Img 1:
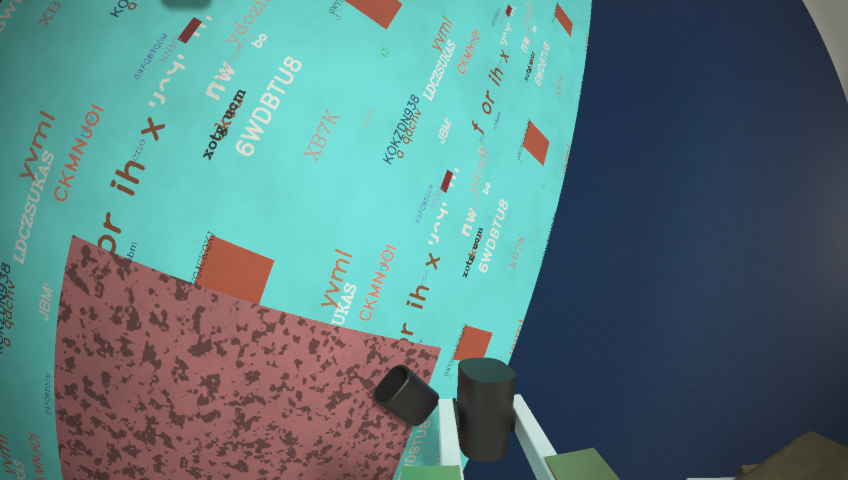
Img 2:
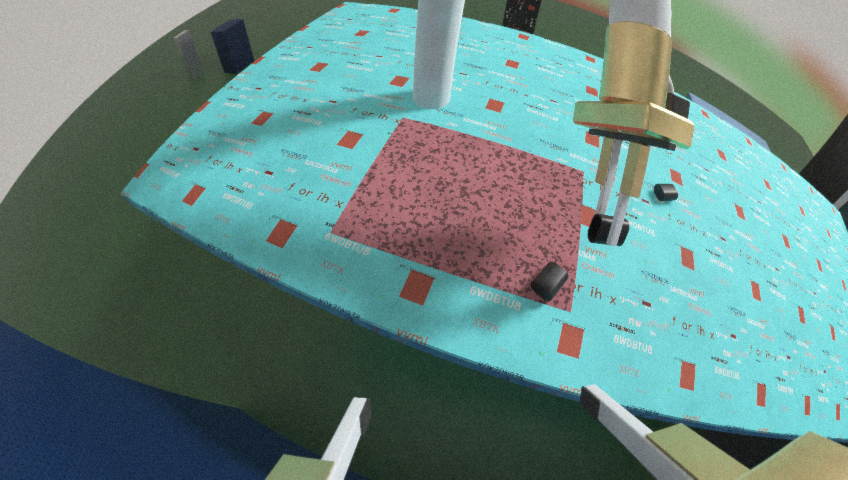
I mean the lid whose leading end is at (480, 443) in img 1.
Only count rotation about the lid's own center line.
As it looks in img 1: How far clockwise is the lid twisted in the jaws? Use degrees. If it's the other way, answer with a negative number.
-10
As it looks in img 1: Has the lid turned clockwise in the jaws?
No
